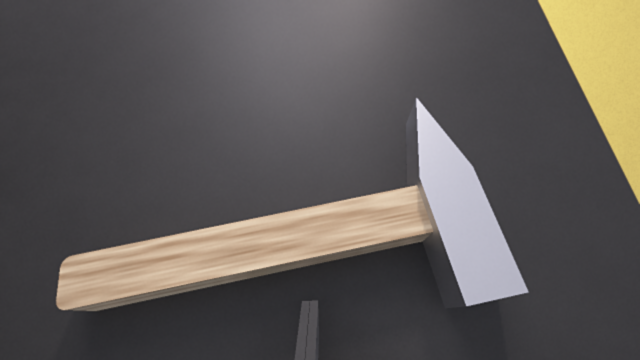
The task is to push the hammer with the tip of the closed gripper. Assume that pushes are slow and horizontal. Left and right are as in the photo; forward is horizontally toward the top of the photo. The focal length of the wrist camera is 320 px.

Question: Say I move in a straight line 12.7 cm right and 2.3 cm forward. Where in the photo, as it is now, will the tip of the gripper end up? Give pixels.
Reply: (562, 268)

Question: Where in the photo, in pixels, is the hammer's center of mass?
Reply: (430, 216)

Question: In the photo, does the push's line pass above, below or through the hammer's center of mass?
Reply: Below it

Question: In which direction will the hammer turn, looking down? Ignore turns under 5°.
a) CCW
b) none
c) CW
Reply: a
